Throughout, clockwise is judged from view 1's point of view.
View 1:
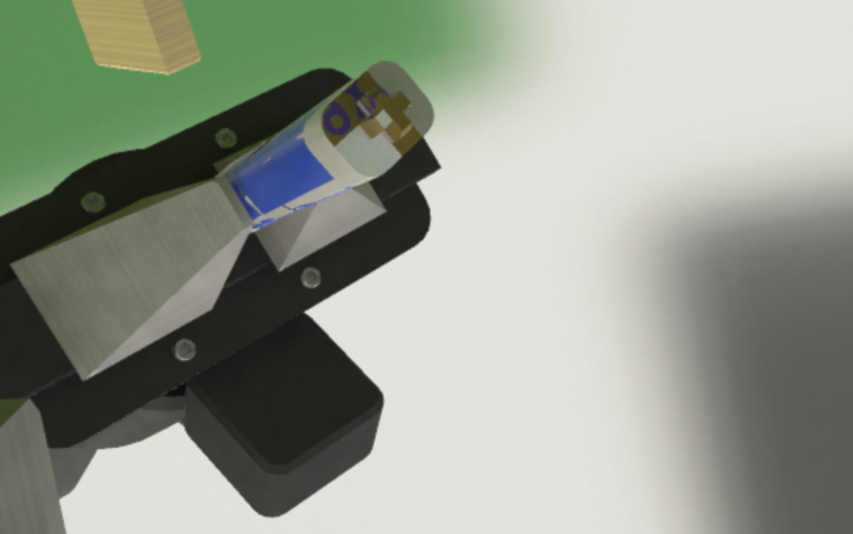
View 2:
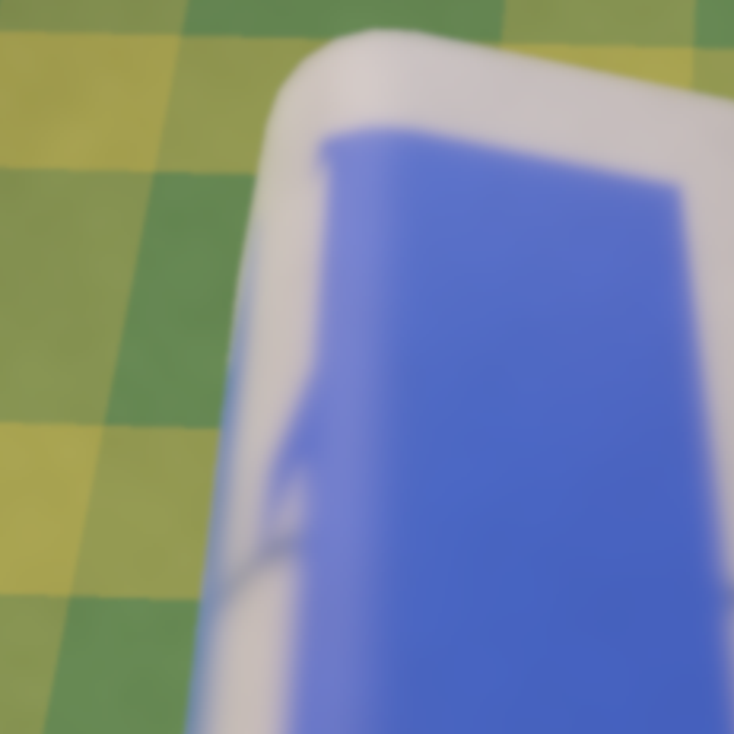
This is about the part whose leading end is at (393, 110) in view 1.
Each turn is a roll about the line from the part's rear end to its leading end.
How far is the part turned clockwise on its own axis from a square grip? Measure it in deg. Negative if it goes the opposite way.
-13
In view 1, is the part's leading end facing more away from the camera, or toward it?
Toward
